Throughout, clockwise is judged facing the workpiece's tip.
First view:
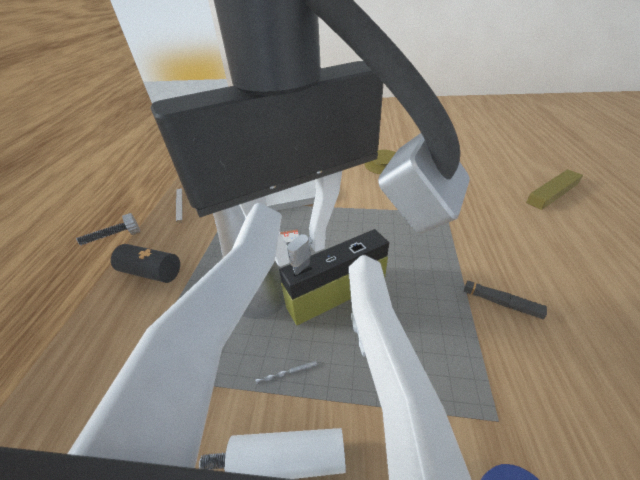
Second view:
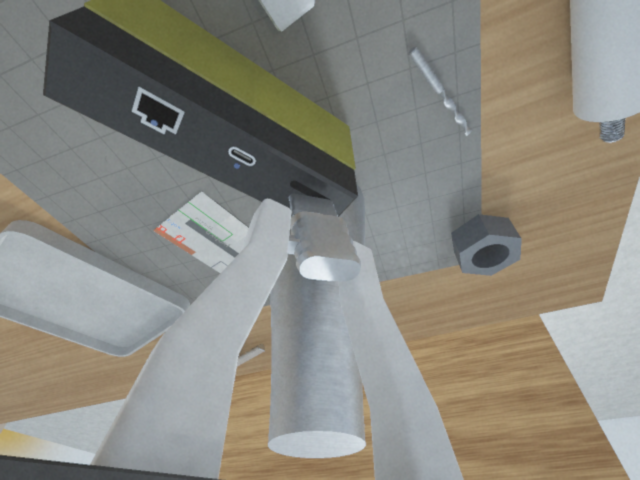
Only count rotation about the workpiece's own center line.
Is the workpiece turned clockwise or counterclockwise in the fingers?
clockwise
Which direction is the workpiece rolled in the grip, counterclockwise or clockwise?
clockwise
